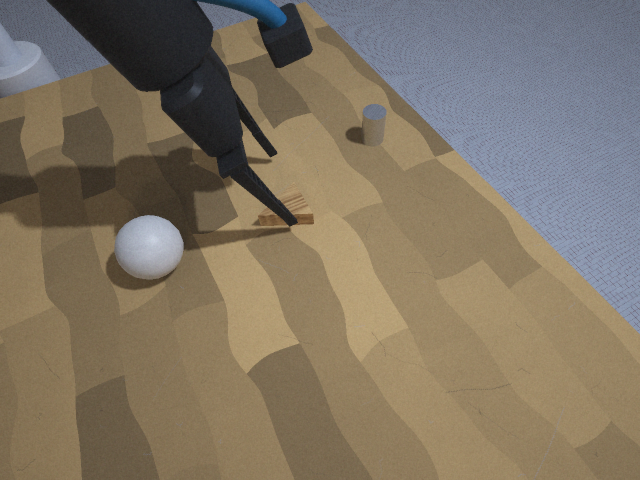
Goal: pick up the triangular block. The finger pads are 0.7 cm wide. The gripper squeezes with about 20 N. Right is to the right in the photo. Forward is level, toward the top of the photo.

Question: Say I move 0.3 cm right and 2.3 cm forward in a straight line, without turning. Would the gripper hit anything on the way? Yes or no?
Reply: Yes
